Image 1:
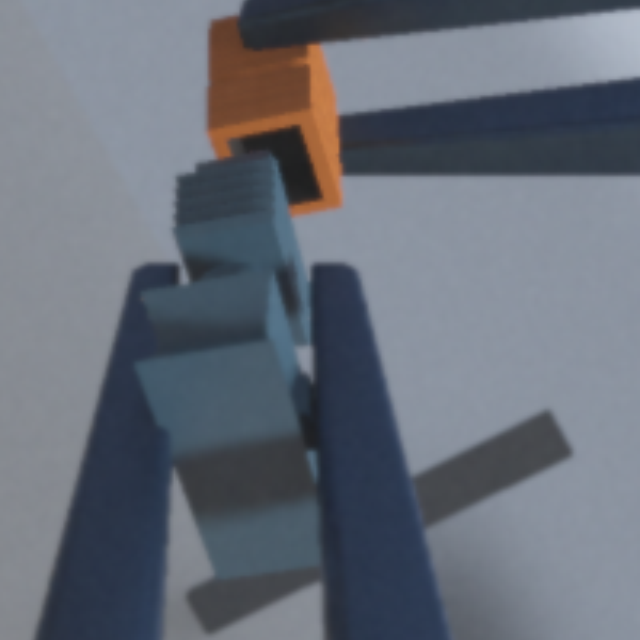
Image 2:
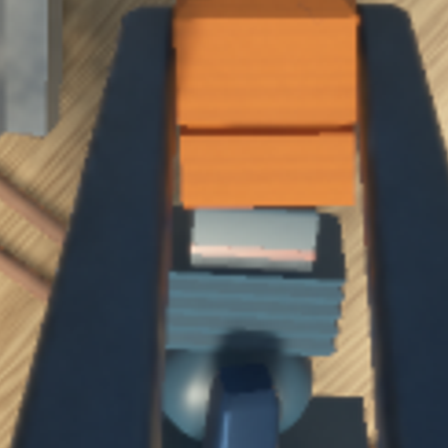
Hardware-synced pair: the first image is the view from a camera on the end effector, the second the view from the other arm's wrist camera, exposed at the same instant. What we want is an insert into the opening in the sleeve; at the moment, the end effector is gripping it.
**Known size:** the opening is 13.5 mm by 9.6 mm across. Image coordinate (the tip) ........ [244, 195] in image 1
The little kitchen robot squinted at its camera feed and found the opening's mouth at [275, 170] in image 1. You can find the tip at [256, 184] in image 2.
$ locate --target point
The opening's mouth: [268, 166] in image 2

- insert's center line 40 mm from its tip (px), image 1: [243, 423]
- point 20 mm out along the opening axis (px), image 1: [278, 284]
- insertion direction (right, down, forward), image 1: [0.01, -0.73, 0.68]
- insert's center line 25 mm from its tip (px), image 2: [235, 360]
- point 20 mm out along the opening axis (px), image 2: [270, 312]
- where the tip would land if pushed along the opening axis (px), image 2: [255, 146]
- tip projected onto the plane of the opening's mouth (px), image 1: [244, 168]
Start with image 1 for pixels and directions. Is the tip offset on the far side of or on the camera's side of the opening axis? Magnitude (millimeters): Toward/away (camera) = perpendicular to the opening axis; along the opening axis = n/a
camera's side, 0.4 mm
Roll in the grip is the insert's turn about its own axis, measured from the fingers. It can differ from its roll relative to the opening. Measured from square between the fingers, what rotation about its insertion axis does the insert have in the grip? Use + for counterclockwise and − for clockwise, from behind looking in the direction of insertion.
13°
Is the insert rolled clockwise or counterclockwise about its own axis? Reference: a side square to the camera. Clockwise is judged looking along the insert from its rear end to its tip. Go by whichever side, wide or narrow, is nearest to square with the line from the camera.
counterclockwise
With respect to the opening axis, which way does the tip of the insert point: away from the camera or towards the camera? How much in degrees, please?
away, 6 deg
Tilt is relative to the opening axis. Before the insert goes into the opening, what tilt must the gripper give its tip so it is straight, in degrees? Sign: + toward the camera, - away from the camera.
+6°
